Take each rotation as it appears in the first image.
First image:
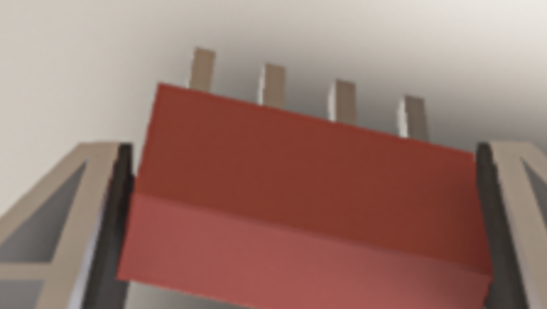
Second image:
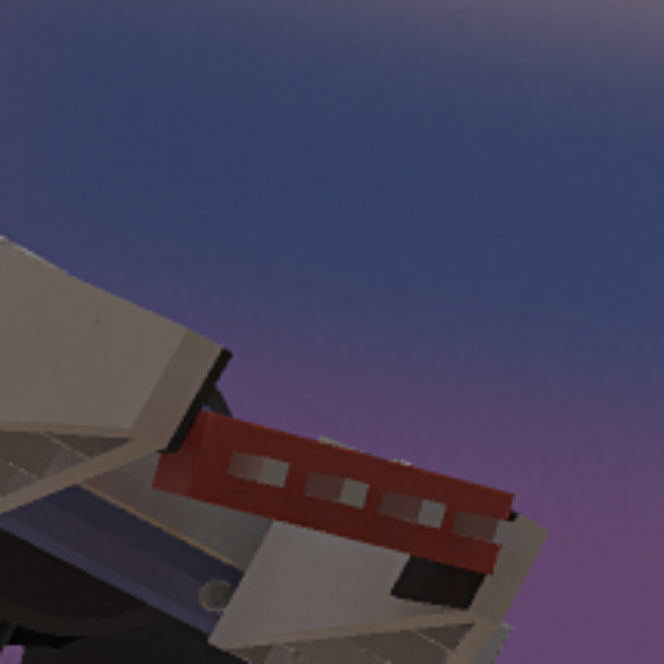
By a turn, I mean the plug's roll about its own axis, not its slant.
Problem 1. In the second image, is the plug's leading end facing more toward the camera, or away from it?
Toward

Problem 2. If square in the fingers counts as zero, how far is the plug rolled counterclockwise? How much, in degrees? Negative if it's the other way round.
-14
